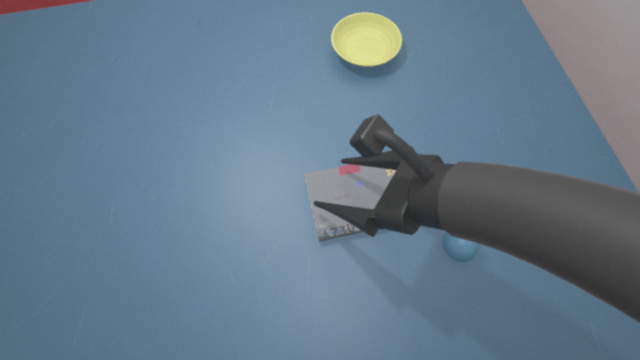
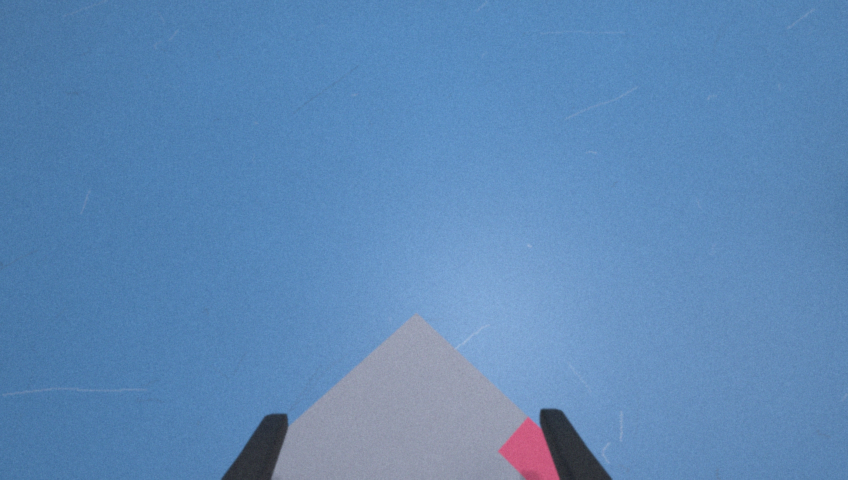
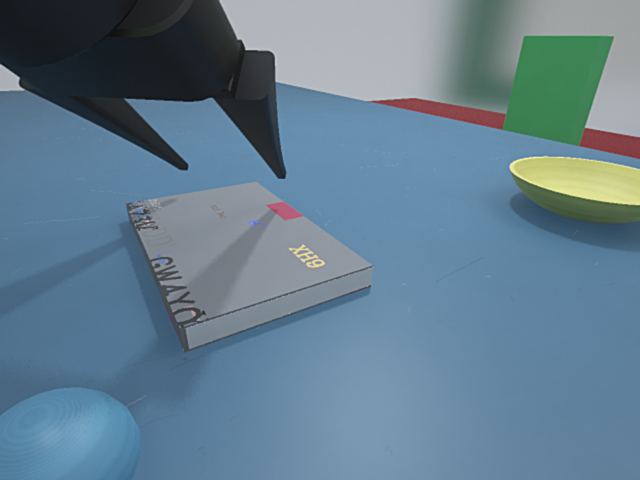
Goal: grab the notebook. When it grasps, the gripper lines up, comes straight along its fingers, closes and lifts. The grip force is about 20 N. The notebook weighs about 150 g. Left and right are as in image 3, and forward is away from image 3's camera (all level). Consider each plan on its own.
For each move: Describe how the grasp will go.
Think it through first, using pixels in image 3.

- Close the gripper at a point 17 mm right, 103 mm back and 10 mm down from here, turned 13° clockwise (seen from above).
Open fingertips: (171, 243) and (287, 275)
Their height above the table: 24 mm
Way in: clear.
Between the pads: nothing. They close 11 mm to the side of it.
Answer: The fingers miss it, and close on air.

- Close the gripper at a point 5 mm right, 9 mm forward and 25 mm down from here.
Open fingertips: (202, 196) and (287, 204)
Their height above the table: 9 mm
Way in: a finger hits the notebook at (284, 203).
Answer: A finger hits the notebook on the way in.
